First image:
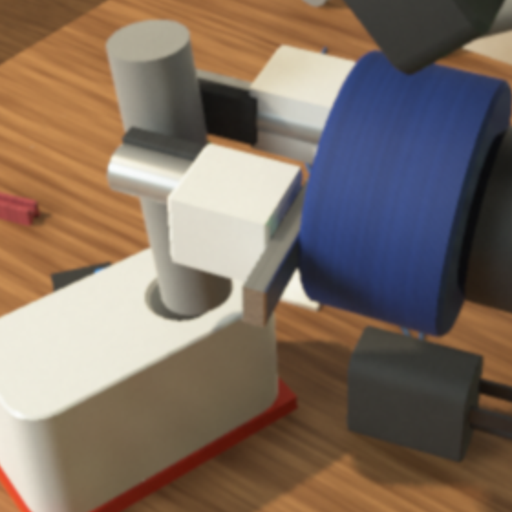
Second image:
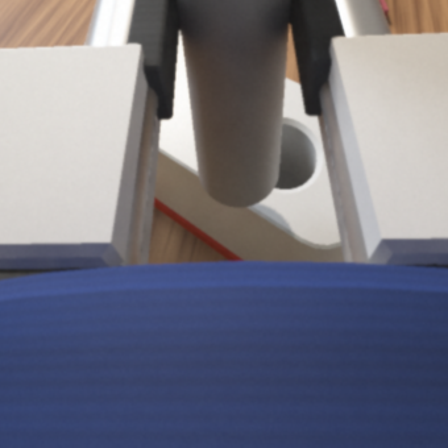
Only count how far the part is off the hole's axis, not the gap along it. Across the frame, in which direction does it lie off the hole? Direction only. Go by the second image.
left

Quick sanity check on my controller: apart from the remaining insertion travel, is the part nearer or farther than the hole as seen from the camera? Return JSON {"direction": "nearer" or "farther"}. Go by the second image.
{"direction": "nearer"}

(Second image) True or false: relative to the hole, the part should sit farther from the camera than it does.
True

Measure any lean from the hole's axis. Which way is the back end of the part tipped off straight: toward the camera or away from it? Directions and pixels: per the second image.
The back end is tipped away from the camera.

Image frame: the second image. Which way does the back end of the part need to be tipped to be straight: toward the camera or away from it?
The back end needs to be tipped toward the camera.

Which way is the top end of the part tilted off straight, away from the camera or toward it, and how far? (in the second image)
Away from the camera, 5 degrees
